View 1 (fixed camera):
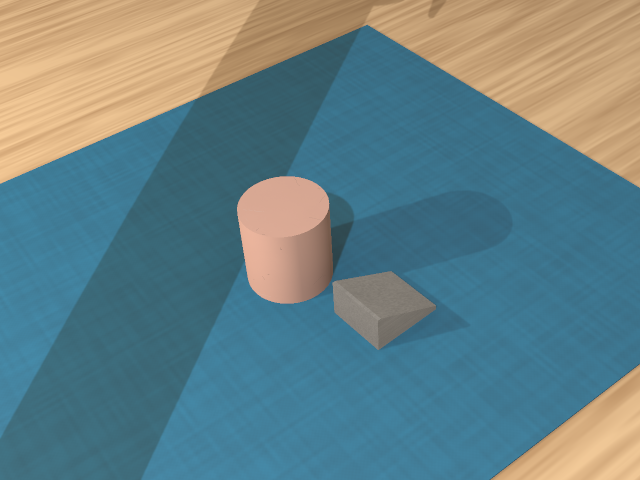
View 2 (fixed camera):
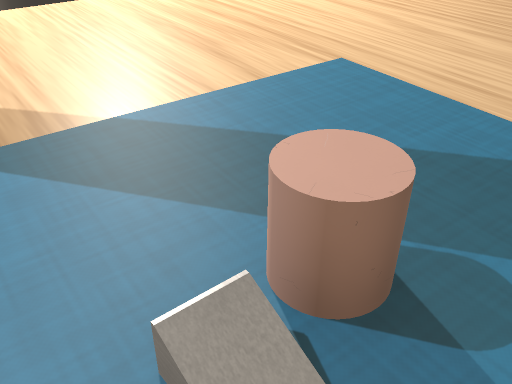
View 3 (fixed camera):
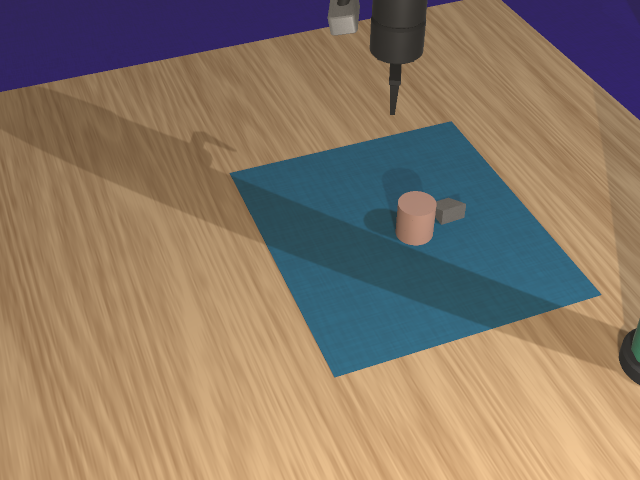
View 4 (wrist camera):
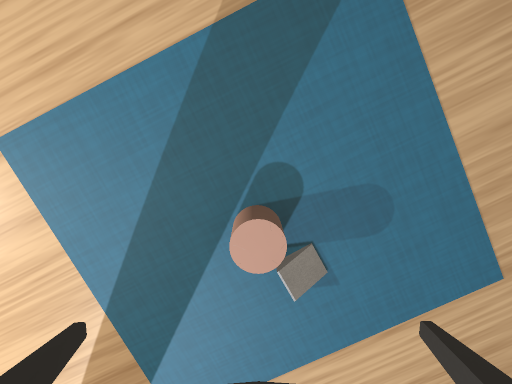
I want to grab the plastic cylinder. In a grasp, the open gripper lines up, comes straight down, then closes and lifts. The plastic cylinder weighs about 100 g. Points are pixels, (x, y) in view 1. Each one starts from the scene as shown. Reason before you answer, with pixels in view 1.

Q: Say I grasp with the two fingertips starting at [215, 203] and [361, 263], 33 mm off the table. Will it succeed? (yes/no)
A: Way in: clear.
The fingers overlap it by 21 mm from their tips.
Width at the pads: 52 mm
Once gripped, the pads press on it head-on.
Weight: about 100 g
Center of mass: [286, 239], 1 mm horizontally from the middle of where it's gripped
The pads can hold that.
Answer: yes

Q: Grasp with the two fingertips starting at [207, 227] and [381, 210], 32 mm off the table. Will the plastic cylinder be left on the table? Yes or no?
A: Way in: clear.
The fingers overlap it by 22 mm from their tips.
Width at the pads: 48 mm
Once gripped, the pads press on it about 20° from head-on.
Weight: about 100 g
Center of mass: [286, 239], 12 mm horizontally from the middle of where it's gripped
The pads can hold that.
Answer: No

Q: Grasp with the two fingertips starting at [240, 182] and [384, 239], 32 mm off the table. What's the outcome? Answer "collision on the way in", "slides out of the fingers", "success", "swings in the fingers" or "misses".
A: Way in: clear.
The fingers overlap it by 22 mm from their tips.
They meet a corner or a slope.
That's too steep for friction to hold.
Answer: slides out of the fingers

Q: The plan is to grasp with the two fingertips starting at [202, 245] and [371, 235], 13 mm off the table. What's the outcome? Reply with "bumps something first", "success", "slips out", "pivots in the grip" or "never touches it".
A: Way in: clear.
The fingers overlap it by 41 mm from their tips.
Width at the pads: 48 mm
Once gripped, the pads press on it about 25° from head-on.
Weight: about 100 g
Center of mass: [286, 239], 15 mm horizontally from the middle of where it's gripped
The pads can hold that.
Answer: success

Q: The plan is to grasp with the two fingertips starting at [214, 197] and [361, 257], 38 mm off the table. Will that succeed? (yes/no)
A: Way in: clear.
The fingers overlap it by 16 mm from their tips.
Width at the pads: 51 mm
Once gripped, the pads press on it head-on.
Weight: about 100 g
Center of mass: [286, 239], 1 mm horizontally from the middle of where it's gripped
The pads can hold that.
Answer: yes

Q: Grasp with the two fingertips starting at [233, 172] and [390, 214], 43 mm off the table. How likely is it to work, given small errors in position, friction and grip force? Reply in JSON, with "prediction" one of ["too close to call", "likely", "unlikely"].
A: Way in: clear.
The fingers overlap it by 11 mm from their tips.
They only catch its edge, so the first finger pushes it aside.
Answer: {"prediction": "unlikely"}
